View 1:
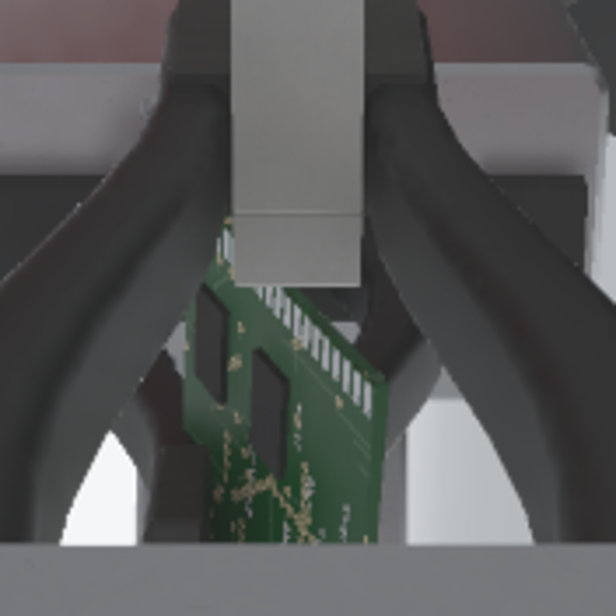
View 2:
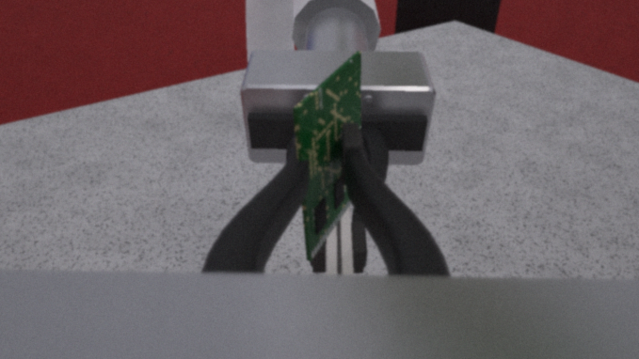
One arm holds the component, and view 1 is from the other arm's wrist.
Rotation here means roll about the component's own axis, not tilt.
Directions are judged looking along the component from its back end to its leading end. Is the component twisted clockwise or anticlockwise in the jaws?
Clockwise
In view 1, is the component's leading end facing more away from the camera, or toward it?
Toward
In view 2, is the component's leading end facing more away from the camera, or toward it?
Away
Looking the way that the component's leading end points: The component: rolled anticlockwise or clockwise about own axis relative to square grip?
Clockwise
